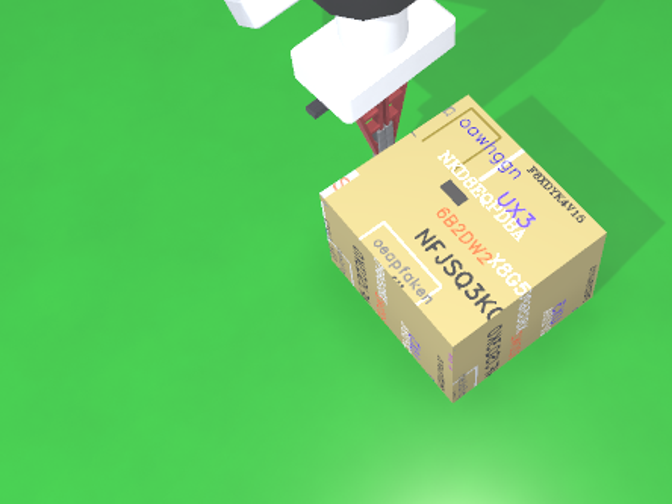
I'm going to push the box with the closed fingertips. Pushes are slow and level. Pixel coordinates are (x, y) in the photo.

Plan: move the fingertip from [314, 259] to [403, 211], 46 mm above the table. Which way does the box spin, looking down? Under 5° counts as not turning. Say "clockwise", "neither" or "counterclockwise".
clockwise

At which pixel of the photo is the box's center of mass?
[460, 247]

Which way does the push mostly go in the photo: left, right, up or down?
right
